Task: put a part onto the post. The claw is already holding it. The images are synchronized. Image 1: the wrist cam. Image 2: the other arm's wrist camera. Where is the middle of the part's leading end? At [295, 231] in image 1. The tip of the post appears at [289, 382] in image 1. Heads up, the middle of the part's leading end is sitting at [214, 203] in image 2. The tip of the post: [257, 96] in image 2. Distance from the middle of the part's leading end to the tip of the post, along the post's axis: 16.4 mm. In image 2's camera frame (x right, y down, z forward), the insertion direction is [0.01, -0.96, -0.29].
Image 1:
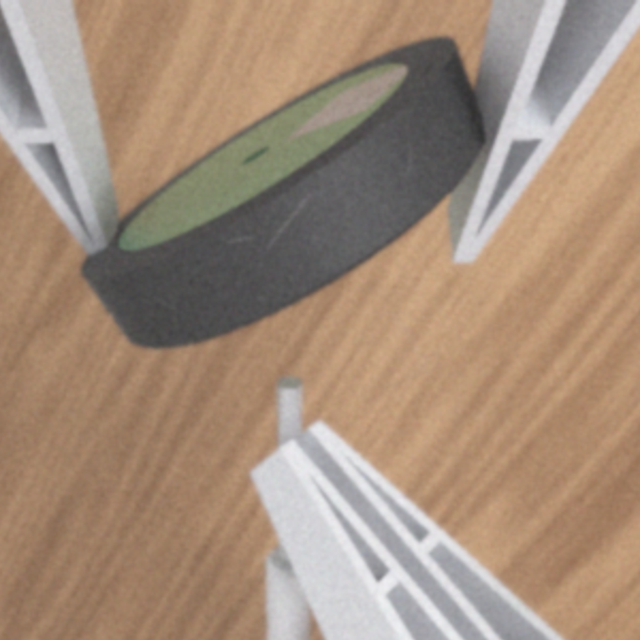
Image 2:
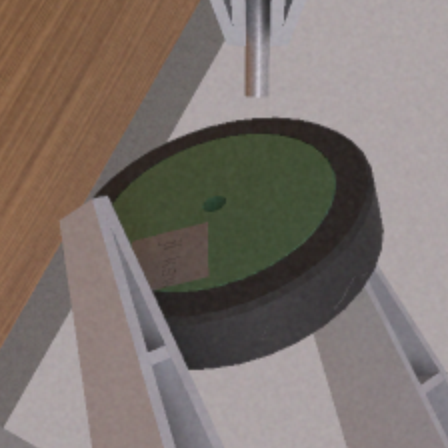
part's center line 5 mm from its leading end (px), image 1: [274, 193]
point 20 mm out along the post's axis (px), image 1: [290, 222]
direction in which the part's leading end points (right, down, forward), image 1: [0.48, 0.71, 0.51]
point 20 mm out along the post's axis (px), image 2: [255, 234]
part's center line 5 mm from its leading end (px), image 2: [223, 228]
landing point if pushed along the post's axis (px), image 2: [213, 93]
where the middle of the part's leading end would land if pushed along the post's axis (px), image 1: [294, 354]

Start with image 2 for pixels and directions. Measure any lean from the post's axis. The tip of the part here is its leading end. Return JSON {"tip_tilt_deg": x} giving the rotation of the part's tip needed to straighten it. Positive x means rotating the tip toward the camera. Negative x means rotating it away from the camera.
{"tip_tilt_deg": -23.9}

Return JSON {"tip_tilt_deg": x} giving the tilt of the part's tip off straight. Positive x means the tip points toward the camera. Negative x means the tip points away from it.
{"tip_tilt_deg": 23.9}

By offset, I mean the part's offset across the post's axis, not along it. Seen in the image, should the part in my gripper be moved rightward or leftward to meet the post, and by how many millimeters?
Rightward, 6.1 mm

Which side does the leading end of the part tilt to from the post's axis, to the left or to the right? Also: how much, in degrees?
left, 16.2°

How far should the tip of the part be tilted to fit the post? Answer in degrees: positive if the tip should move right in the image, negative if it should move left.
+16.2°

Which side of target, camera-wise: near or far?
Far.

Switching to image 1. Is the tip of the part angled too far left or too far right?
Too far right

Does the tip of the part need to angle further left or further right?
Further left
